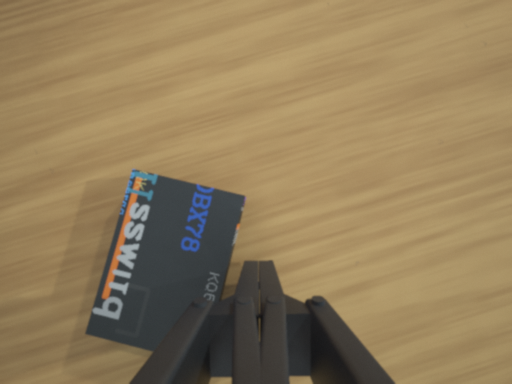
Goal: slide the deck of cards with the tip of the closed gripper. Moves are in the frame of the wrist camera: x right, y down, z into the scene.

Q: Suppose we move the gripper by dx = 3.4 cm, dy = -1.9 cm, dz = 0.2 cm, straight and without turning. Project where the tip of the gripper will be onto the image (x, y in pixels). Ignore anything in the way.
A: [322, 243]

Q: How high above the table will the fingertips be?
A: 0.7 cm

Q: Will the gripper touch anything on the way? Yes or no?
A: No

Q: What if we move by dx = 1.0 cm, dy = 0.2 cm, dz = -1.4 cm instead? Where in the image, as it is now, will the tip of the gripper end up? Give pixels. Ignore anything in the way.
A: [280, 296]

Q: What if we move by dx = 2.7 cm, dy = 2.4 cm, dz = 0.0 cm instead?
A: [309, 325]

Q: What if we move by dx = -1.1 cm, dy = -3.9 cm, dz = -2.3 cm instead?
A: [234, 210]
